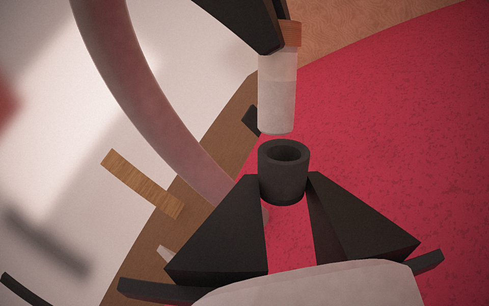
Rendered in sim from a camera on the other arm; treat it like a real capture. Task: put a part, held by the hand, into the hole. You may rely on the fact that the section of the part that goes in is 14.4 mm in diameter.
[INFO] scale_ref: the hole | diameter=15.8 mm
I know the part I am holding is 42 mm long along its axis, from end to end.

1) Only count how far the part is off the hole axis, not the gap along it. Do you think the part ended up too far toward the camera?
Yes
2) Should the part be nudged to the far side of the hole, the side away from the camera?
Yes
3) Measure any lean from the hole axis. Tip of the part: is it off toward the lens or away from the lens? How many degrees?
Toward the lens, 3°
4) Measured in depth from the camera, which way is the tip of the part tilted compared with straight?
Toward the camera
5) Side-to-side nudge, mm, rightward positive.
4 mm
